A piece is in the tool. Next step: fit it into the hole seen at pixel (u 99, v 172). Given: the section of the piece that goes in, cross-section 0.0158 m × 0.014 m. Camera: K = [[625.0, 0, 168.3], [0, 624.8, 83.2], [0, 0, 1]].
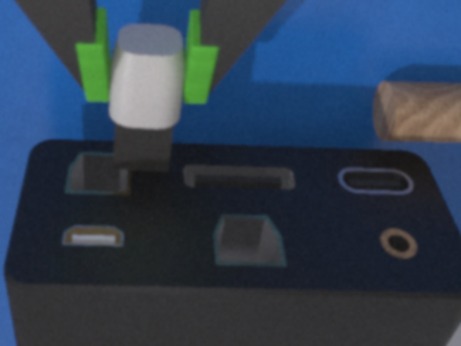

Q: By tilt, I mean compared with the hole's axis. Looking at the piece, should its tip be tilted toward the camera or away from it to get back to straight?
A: away
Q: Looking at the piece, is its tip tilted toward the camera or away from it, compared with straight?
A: toward
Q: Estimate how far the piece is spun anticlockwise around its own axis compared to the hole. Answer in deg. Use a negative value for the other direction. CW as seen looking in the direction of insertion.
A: 0.0
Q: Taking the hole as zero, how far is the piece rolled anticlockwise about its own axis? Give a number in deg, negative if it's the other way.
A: 0.0
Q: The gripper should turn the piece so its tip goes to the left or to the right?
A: So the tip goes to the right.
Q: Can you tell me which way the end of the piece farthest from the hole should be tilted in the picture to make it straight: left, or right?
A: Left
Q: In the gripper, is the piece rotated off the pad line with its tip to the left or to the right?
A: Left
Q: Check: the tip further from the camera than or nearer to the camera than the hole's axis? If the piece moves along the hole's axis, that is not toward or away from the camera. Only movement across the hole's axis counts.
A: Further
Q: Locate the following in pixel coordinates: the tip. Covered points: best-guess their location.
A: (141, 154)
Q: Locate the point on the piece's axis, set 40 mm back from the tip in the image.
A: (150, 40)
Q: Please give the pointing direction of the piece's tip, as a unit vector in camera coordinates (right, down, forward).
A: [-0.09, 0.81, 0.58]
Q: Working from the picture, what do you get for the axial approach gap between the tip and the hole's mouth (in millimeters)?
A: 3 mm
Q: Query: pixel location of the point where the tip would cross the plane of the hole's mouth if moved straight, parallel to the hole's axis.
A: (140, 162)
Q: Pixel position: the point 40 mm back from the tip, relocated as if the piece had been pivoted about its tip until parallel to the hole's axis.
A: (145, 43)
